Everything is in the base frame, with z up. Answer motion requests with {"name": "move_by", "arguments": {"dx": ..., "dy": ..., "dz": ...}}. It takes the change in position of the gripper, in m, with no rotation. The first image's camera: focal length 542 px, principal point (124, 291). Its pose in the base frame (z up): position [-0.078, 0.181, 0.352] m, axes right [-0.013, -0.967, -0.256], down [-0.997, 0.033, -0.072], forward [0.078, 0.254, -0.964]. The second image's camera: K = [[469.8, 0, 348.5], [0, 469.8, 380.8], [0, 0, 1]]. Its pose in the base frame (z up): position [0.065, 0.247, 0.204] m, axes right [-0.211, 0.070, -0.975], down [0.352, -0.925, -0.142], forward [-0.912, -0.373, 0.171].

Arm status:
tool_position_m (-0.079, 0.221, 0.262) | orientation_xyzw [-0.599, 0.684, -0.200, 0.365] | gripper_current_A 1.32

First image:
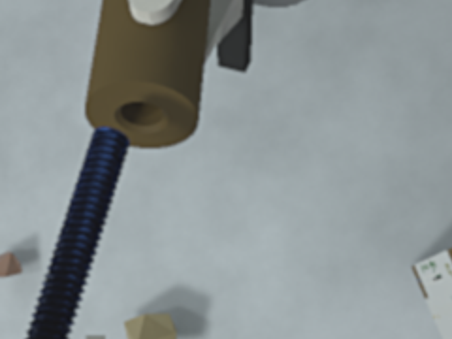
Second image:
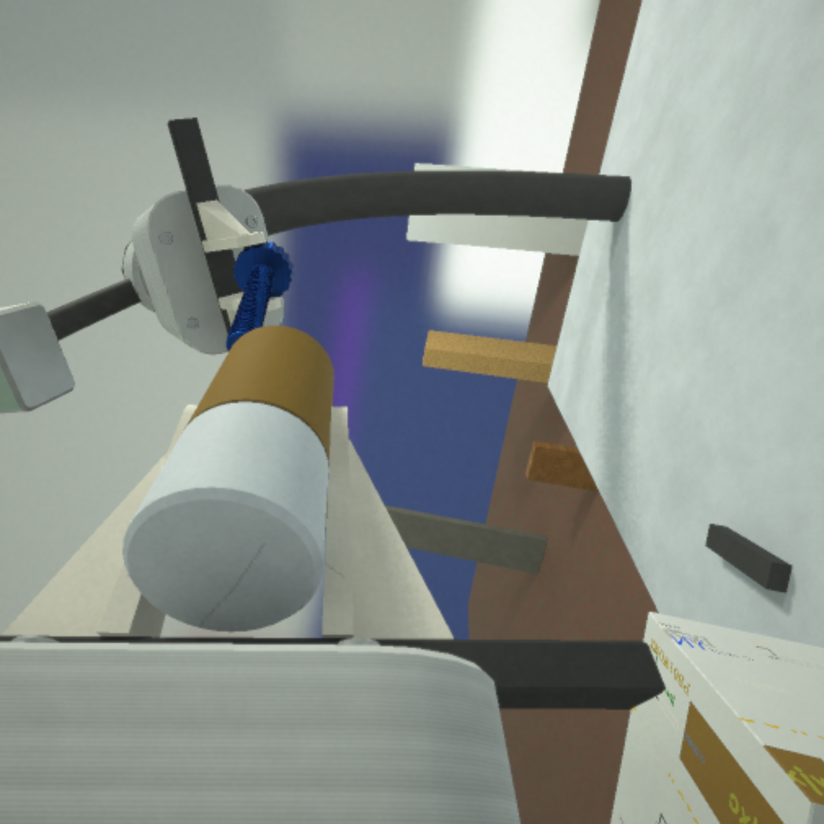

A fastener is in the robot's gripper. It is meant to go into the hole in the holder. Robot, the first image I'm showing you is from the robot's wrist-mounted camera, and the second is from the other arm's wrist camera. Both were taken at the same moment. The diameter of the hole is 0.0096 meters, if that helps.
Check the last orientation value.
[-0.599, 0.684, -0.200, 0.365]

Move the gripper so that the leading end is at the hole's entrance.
{"name": "move_by", "arguments": {"dx": 0.009, "dy": -0.003, "dz": -0.013}}
